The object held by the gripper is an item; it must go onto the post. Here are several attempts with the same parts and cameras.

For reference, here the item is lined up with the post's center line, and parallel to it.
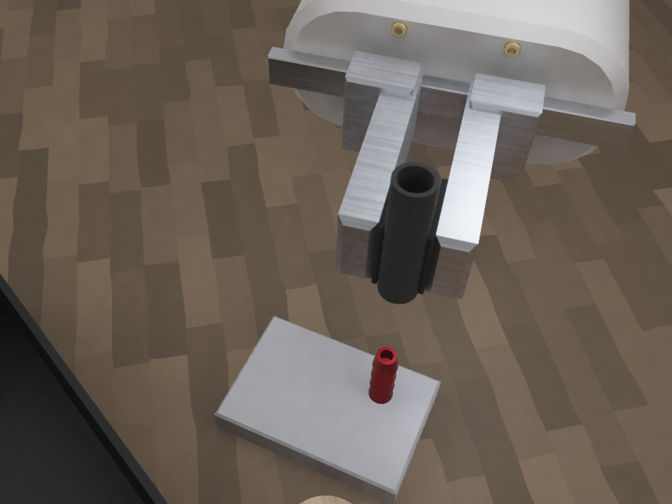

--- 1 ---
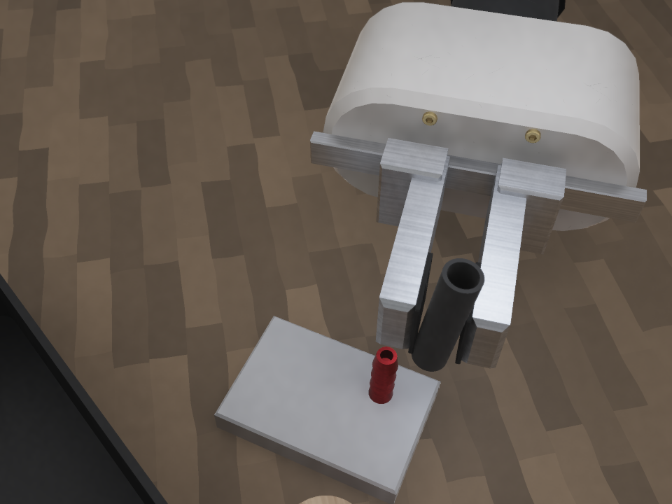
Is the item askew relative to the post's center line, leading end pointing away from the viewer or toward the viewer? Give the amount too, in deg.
0°

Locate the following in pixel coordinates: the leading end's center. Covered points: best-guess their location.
[429, 355]

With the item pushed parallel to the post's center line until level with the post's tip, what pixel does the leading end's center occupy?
[427, 363]

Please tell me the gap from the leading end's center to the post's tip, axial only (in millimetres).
5.0 mm

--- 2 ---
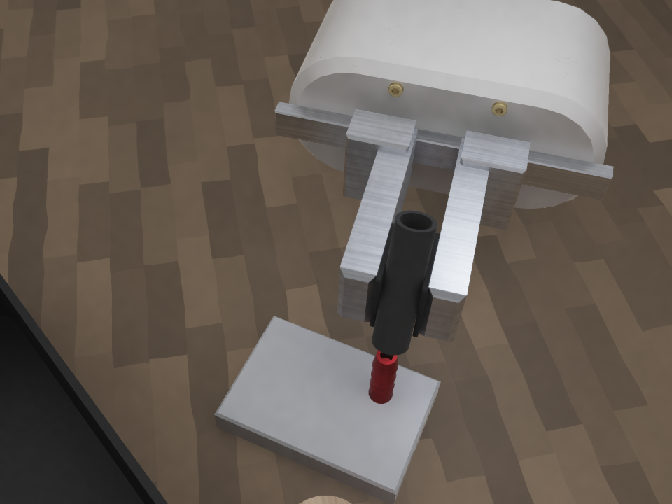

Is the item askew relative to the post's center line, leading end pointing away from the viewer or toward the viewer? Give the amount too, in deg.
toward, 19°

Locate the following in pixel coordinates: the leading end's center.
[390, 343]

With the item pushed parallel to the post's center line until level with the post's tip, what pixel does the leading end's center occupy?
[386, 365]

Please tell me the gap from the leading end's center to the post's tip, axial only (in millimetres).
13.1 mm

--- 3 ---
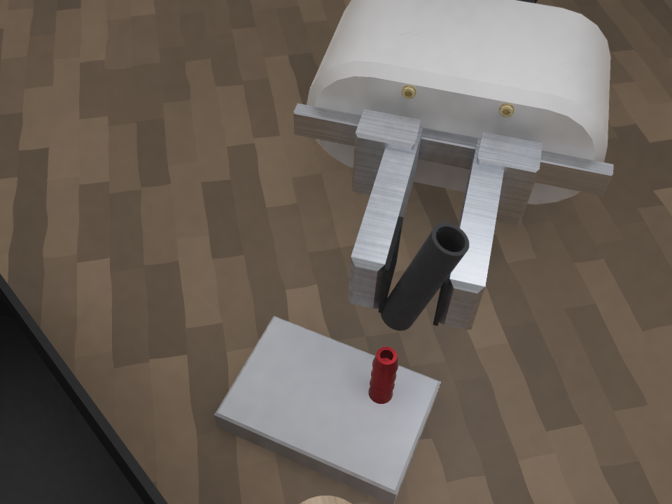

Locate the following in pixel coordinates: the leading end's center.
[396, 315]

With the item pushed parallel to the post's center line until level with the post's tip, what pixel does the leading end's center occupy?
[395, 321]

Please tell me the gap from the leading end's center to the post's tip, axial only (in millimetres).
3.4 mm

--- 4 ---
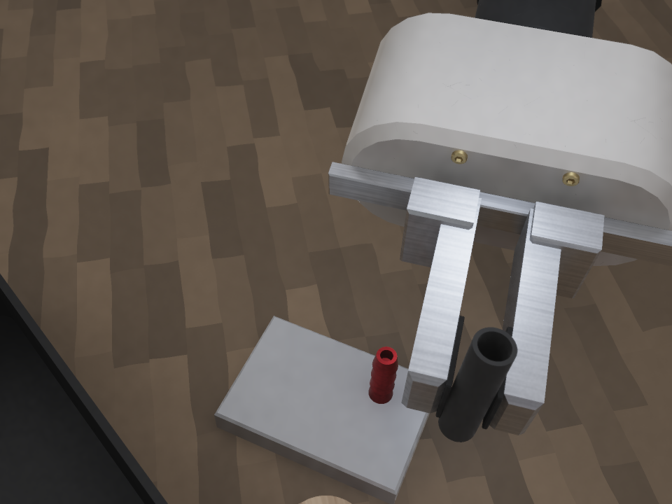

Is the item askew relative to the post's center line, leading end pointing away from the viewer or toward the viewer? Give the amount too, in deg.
toward, 2°

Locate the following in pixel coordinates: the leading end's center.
[457, 424]

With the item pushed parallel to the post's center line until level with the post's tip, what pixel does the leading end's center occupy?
[456, 427]

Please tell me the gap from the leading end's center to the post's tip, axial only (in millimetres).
2.2 mm

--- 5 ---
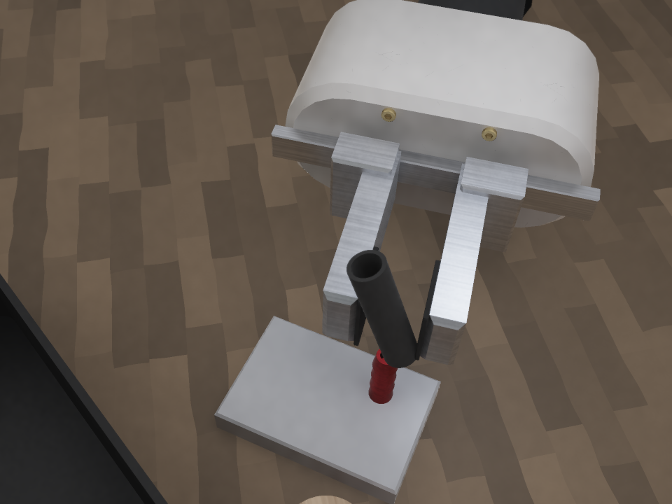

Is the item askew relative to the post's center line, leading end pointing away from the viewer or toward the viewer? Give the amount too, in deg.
0°

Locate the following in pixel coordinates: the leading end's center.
[401, 353]

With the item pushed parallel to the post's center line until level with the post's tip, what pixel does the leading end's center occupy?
[400, 358]

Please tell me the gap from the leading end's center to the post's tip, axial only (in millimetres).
3.2 mm

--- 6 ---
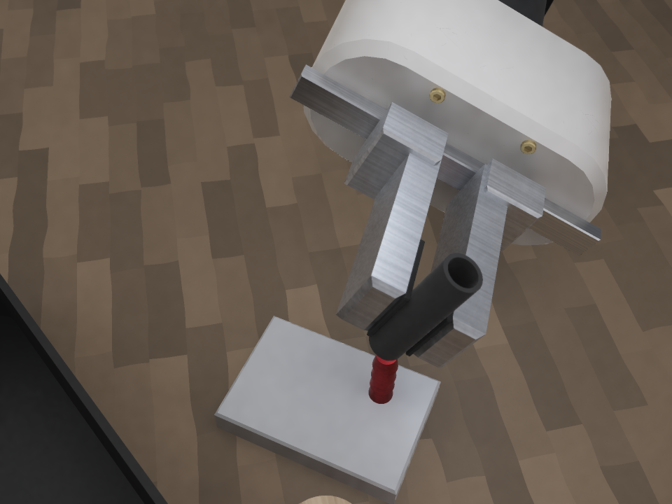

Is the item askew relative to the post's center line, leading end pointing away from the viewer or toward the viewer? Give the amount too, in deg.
away, 1°

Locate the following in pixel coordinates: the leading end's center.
[385, 343]

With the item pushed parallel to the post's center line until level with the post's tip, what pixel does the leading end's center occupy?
[381, 371]

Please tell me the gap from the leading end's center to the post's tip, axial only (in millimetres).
16.4 mm

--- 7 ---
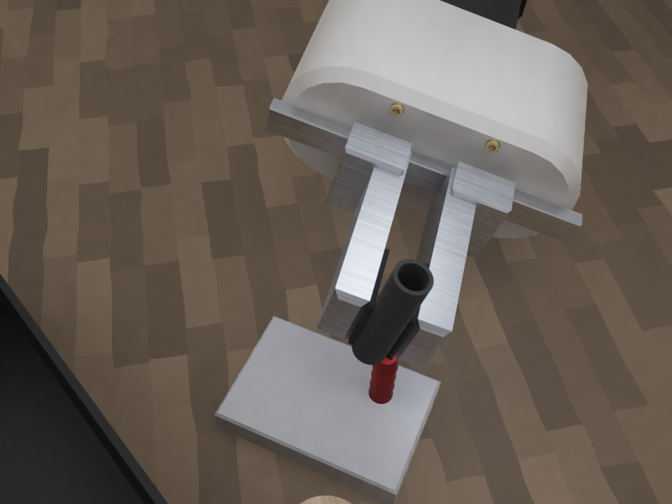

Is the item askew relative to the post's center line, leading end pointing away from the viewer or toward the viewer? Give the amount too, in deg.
away, 2°

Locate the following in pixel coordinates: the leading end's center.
[368, 348]

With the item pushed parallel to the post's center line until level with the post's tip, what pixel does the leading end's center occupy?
[368, 355]

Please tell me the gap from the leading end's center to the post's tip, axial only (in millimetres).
3.8 mm
